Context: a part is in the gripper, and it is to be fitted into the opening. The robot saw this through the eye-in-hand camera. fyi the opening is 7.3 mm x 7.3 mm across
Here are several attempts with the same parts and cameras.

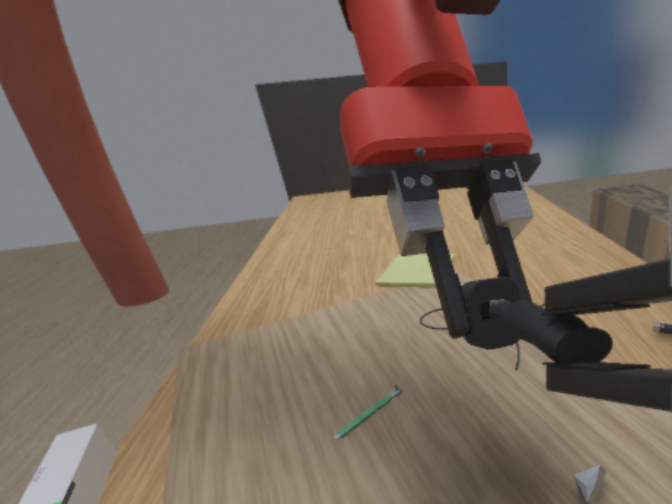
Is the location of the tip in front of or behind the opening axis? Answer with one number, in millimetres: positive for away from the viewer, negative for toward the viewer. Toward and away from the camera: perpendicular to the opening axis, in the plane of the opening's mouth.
-1.2

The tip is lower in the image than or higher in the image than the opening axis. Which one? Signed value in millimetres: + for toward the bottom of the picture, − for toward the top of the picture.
-1.5
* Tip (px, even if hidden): [496, 307]
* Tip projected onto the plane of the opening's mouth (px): [486, 307]

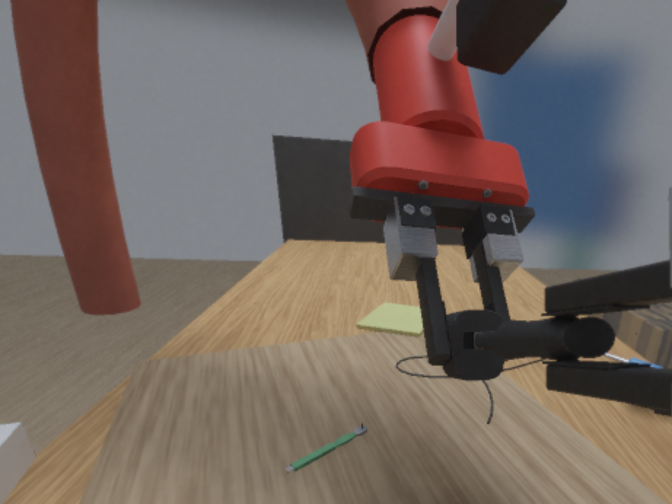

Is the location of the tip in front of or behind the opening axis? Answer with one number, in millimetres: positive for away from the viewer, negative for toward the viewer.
0.0

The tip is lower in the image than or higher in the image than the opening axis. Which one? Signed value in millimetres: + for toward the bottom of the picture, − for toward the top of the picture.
0.0
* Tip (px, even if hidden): [480, 340]
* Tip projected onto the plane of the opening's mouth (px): [471, 340]
